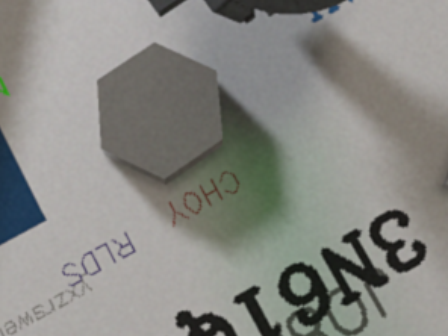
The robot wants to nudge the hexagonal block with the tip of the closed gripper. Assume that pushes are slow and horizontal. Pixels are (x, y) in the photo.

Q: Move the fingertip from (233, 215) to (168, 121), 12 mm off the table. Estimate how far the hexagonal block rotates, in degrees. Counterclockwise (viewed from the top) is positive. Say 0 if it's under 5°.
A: 0
